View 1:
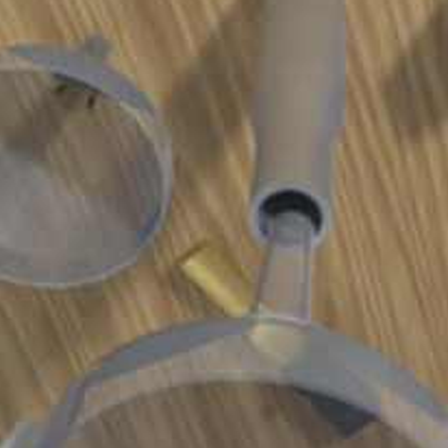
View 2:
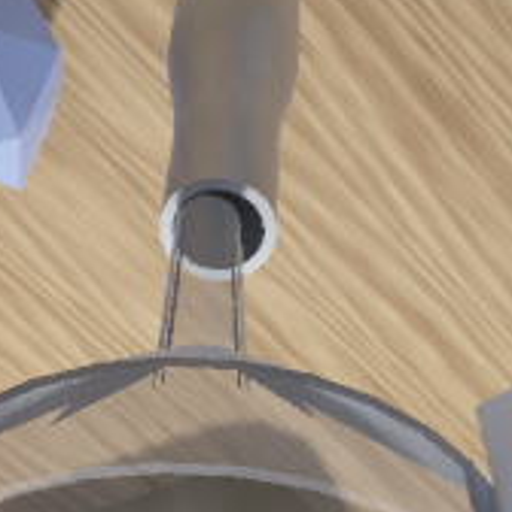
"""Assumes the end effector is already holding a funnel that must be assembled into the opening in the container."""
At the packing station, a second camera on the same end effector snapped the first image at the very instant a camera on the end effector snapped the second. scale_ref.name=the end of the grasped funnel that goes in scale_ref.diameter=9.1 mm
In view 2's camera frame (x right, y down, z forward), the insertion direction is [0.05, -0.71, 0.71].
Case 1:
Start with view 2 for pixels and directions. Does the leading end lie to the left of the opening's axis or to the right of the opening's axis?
left
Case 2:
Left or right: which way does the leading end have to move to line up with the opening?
right
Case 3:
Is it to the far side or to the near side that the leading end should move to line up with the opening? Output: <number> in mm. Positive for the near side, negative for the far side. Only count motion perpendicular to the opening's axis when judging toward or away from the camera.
-1
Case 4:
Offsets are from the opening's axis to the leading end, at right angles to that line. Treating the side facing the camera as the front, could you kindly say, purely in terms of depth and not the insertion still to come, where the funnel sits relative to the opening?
In front of it
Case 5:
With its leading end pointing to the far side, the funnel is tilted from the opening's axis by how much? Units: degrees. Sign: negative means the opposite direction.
1
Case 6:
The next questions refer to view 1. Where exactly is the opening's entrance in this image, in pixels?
(289, 218)
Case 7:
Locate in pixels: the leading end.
(291, 231)
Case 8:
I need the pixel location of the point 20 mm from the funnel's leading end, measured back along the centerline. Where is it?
(281, 303)
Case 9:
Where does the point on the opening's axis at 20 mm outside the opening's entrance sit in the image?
(285, 287)
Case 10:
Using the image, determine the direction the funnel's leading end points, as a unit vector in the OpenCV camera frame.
[-0.01, -0.51, 0.86]
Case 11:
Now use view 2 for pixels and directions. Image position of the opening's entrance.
(218, 230)
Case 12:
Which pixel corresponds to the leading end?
(207, 224)
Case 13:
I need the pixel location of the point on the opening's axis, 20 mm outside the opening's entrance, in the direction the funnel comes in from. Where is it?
(208, 336)
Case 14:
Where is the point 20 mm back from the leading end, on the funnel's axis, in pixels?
(203, 327)
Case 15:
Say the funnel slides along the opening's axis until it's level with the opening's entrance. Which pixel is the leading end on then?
(208, 219)
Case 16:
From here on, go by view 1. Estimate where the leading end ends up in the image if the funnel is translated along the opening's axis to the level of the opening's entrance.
(291, 228)
